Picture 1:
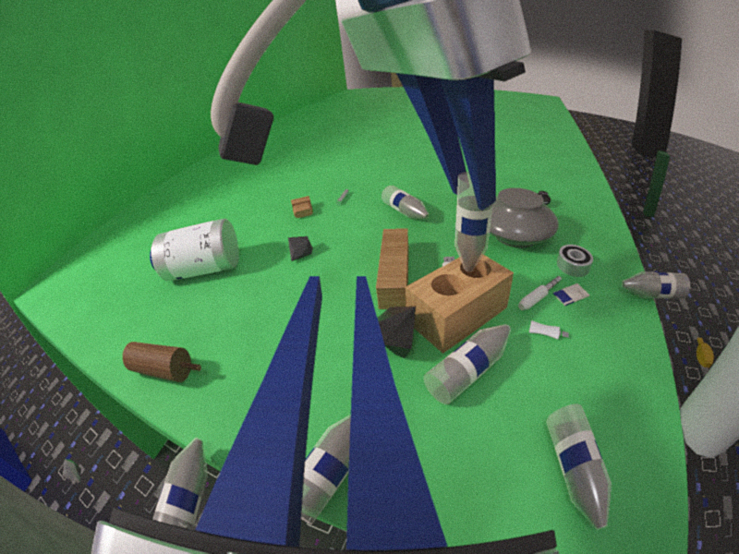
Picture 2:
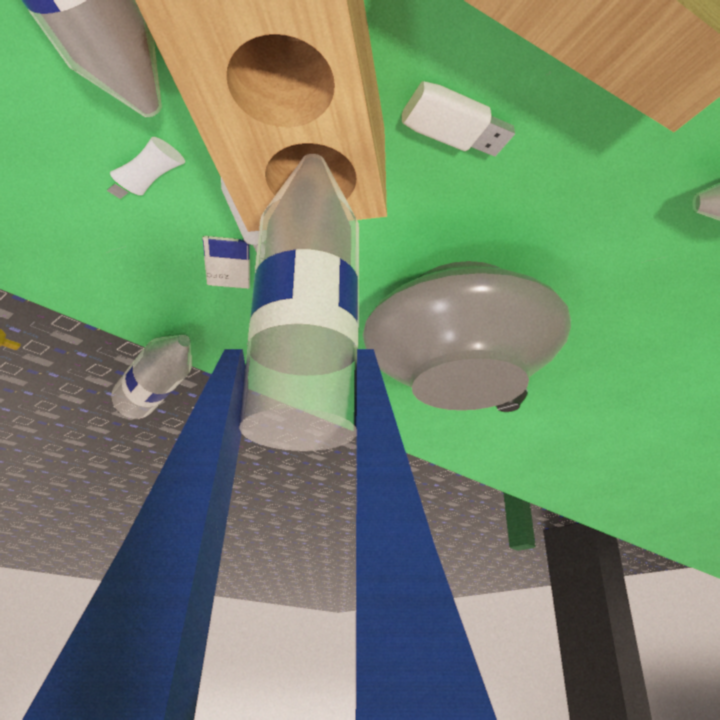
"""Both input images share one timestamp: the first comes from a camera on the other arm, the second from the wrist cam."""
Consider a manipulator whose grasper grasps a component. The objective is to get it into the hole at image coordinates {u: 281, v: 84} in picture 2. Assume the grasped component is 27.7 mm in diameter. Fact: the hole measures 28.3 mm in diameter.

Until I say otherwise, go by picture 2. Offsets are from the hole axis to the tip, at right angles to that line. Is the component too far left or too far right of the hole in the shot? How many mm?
Right, 10.4 mm
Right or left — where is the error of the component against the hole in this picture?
Right
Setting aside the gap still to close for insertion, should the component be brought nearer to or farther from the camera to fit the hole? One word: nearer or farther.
nearer
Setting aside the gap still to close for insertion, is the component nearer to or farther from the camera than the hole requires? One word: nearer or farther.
farther
